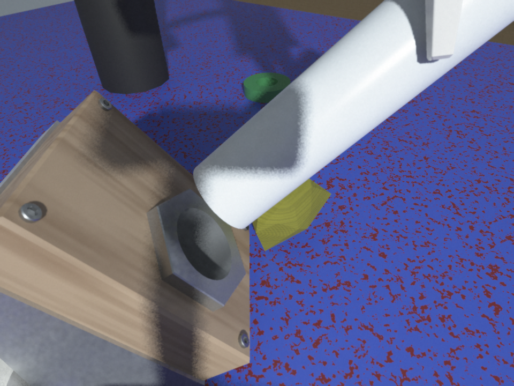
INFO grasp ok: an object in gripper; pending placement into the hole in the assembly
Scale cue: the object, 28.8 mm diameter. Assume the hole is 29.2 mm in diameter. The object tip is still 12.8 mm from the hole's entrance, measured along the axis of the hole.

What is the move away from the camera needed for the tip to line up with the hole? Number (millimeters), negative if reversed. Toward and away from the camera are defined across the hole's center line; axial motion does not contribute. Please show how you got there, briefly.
Tip at (221, 196), hole at (206, 242)
Gap along the axis ≈ 12.8 mm
Pushed straight in, it lands at (196, 212)
Its miss has a component of 7.8 px farther from the camera
Scale that way ≈ 1.47 px/mm
Offset = 7.8 / 1.47 = 5.3 mm
=> -5.3
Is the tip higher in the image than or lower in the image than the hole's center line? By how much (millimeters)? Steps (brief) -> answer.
Tip at (221, 196), hole at (206, 242)
Gap along the axis ≈ 12.8 mm
Pushed straight in, it lands at (196, 212)
Its miss has a component of 30.6 px up in the image
Scale that way ≈ 2.65 px/mm
Offset = 30.6 / 2.65 = 11.5 mm
=> Higher, 11.5 mm
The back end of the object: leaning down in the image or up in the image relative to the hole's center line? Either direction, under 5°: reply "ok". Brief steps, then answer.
Tip at (221, 196)
50 mm back along its center line: (330, 106)
If it were straight, that would be at (340, 121)
The difference has a component of 18.6 px up in the image
At about 3.08 px/mm, that's 18.6 / 3.08 = 6.0 mm
Its back end leans asin(6.0 / 50) = 7° that way, so its tip points down in the image
=> Up
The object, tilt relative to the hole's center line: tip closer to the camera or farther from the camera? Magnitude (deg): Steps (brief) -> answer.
If it were straight, the object would be seen about 62° from end-on
It's seen about 68° from end-on
Its back end leans 68 - 62 = 6° farther from the camera, so its tip points closer to the camera
=> Closer, 6°
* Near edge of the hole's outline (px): (186, 257)
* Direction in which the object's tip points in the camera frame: [-0.75, 0.60, 0.29]
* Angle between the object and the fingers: 55°
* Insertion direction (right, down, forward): [-0.79, 0.48, 0.38]
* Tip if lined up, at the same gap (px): (232, 227)
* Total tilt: 9°
